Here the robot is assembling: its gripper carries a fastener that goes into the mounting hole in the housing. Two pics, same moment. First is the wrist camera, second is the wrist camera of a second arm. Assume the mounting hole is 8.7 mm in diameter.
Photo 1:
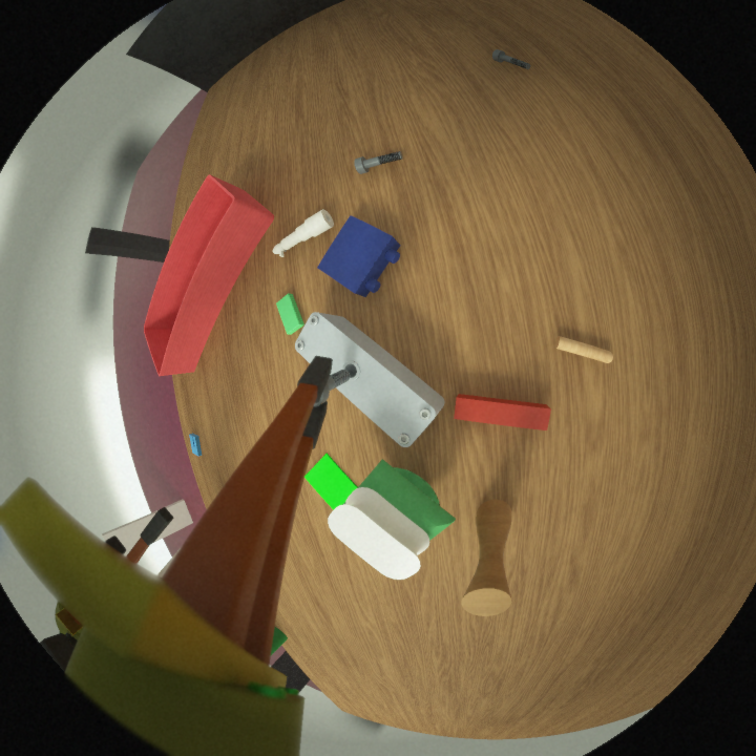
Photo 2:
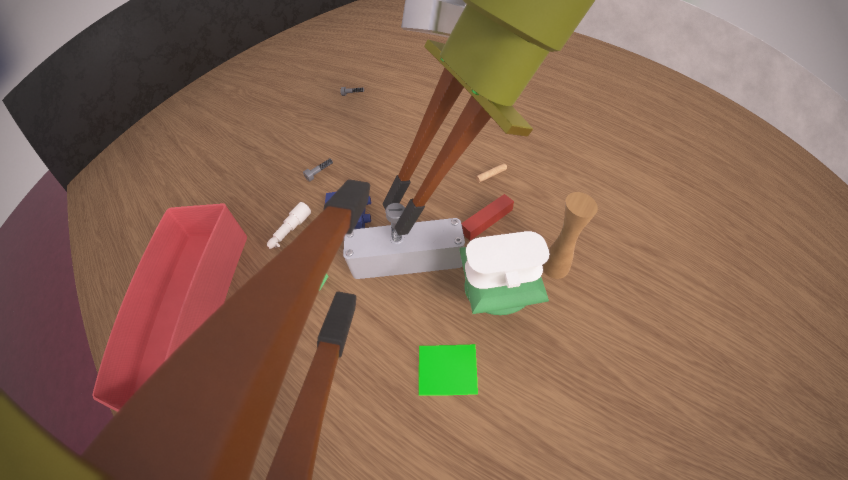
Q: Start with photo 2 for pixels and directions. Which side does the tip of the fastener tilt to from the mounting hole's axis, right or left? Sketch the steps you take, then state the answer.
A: Tip at (396, 237)
30 mm back along its center line: (395, 216)
If it were straight, that would be at (391, 214)
The difference has a component of 3.8 px right
At about 1.29 px/mm, that's 3.8 / 1.29 = 2.9 mm
Its back end leans asin(2.9 / 30) = 6° that way, so its tip points left
Answer: Left
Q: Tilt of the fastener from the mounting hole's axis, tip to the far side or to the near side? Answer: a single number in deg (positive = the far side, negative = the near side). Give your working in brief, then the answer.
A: Tip at (396, 237)
30 mm back along its center line: (395, 216)
If it were straight, that would be at (391, 214)
The difference has a component of 2.6 px to the near side
At about 0.96 px/mm, that's 2.6 / 0.96 = 2.7 mm
Its back end leans asin(2.7 / 30) = 5° that way, so its tip points to the far side
Answer: 5
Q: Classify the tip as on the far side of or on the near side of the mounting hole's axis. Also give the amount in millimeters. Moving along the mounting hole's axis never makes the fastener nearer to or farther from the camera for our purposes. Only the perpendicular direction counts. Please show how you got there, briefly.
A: Photo 2: tip at (396, 237), mounting hole at (396, 237)
Photo 1: tip at (344, 375), mounting hole at (350, 370)
Let g be the gap along the axis, d the offset away from photo 2's camera, and s the offset to the right in photo 2
s ≈ -0.4 mm
In photo 2 it looks 0.1 mm out along the axis: 0.61 g + 0.79 d = 0.1
In photo 1 it looks 4.1 mm out along the axis: 0.49 g - 0.57 d - 0.66 s = 4.1
Solving: g = 4.2 mm, d = -3.1 mm
Answer: 3.1 mm to the near side
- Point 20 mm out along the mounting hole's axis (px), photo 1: (333, 374)
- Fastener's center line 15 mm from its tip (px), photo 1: (332, 381)
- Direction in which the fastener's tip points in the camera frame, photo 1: [0.35, -0.24, 0.91]
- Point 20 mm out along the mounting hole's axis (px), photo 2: (393, 222)
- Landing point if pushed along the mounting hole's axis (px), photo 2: (397, 240)
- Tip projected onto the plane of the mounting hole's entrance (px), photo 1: (347, 374)
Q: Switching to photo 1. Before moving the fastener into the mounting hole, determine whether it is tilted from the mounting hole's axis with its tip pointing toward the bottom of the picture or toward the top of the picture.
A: Up
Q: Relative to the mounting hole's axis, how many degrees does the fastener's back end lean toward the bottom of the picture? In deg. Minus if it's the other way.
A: 8
